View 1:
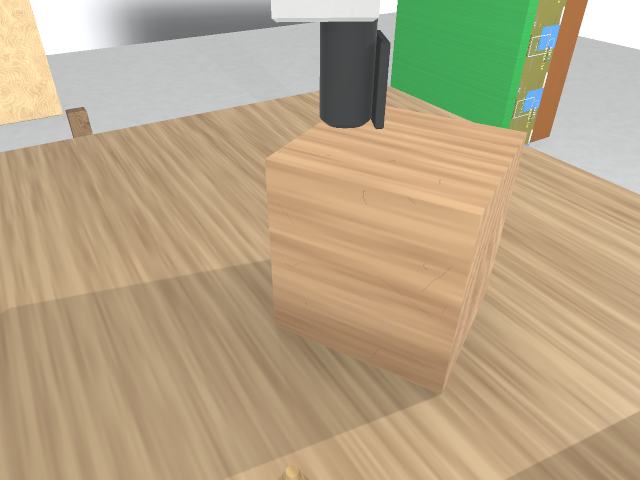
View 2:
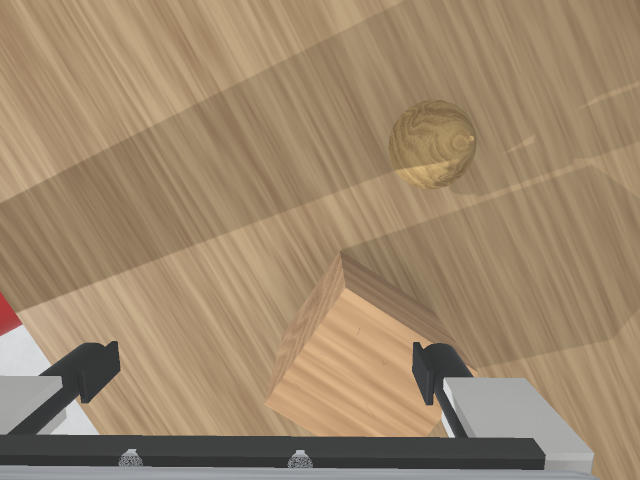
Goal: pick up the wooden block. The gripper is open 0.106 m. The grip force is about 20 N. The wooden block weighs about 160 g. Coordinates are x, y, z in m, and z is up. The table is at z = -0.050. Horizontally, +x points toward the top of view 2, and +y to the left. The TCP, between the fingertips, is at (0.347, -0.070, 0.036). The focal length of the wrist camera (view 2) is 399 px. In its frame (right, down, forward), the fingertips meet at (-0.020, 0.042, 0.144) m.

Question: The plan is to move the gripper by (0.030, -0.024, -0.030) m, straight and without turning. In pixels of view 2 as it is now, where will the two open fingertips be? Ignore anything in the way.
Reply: (206, 257) and (458, 257)

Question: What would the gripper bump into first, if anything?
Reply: Nothing

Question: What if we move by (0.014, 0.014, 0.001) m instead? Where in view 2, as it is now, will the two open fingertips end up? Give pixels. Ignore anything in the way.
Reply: (76, 320) and (374, 321)

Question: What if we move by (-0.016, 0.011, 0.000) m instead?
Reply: (93, 395) and (379, 396)
